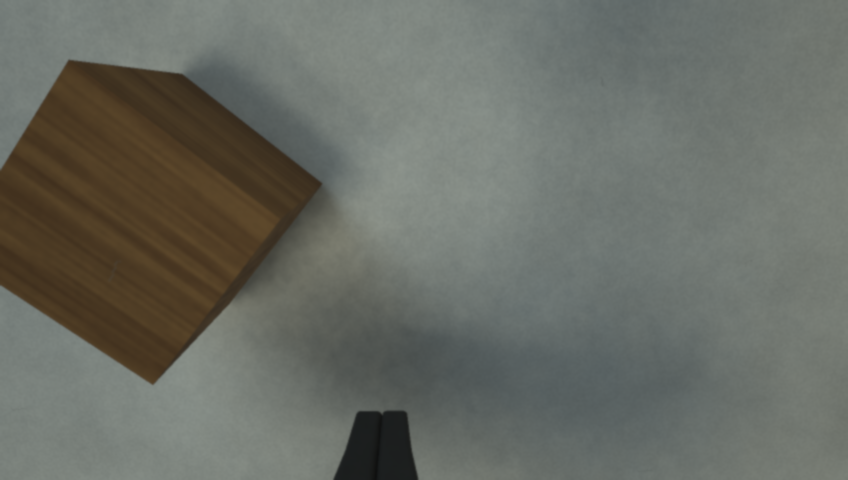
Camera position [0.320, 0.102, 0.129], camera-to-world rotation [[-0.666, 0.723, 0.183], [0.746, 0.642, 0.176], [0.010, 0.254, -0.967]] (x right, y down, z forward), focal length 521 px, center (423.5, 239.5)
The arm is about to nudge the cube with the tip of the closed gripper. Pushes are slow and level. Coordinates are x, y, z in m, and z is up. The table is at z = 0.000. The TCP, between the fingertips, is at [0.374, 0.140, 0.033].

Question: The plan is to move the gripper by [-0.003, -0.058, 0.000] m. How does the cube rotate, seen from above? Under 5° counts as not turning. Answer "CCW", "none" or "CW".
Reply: none

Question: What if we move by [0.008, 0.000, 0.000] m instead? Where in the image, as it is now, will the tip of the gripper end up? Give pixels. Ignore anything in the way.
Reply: [359, 452]
